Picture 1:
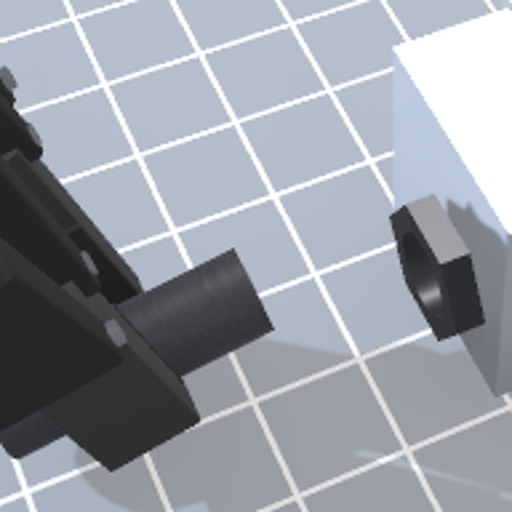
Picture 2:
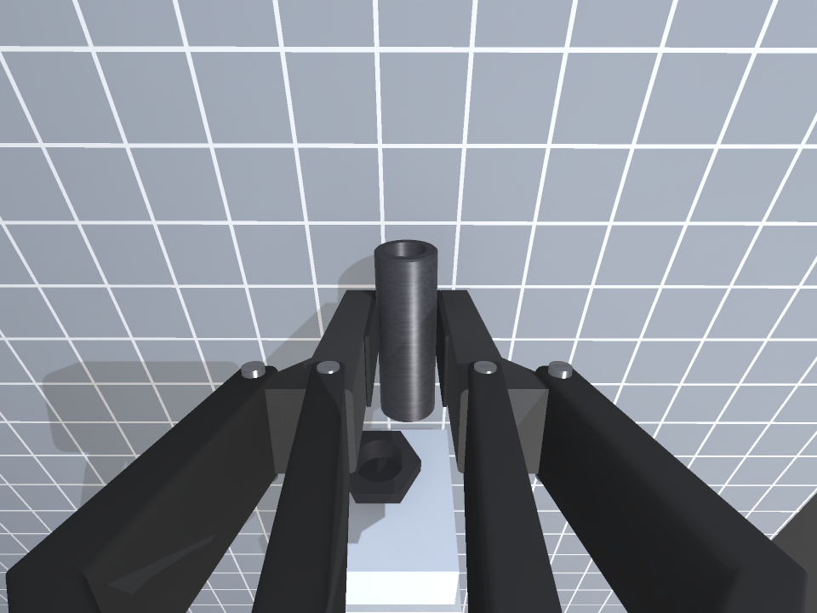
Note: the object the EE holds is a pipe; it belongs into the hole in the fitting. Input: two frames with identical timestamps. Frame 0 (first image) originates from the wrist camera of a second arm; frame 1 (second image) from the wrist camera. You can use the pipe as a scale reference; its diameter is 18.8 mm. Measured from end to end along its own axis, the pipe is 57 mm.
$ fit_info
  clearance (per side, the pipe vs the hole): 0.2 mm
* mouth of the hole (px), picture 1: (422, 274)
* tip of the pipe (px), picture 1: (254, 289)
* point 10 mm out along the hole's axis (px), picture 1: (378, 291)
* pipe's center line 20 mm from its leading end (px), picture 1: (164, 333)
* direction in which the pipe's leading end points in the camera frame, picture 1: [0.88, -0.44, 0.18]
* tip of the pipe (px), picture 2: (407, 404)
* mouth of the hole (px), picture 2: (379, 460)
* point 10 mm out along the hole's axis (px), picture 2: (378, 444)
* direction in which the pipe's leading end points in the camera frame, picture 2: [0.01, 0.89, 0.45]
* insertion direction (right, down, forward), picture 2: [0.00, 0.80, 0.60]
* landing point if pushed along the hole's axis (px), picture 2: (407, 461)
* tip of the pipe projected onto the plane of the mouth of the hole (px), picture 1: (399, 234)
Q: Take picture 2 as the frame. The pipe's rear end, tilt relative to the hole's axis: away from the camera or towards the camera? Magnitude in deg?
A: away, 10.0°
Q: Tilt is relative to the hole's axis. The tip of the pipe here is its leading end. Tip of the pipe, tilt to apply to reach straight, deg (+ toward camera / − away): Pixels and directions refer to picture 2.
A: -10.0°
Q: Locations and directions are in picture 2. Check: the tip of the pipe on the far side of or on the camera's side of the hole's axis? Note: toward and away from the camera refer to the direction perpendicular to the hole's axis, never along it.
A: camera's side
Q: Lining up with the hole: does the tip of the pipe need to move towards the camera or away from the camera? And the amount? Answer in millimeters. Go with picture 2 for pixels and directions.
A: away, 0.9 mm
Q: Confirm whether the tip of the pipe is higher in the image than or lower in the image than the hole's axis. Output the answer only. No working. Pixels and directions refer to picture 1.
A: higher
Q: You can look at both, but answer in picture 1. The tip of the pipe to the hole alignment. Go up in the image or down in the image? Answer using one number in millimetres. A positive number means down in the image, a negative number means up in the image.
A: +9.5
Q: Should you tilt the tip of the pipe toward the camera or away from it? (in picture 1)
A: away
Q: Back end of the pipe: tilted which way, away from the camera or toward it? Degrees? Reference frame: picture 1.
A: Away from the camera, 8.1°
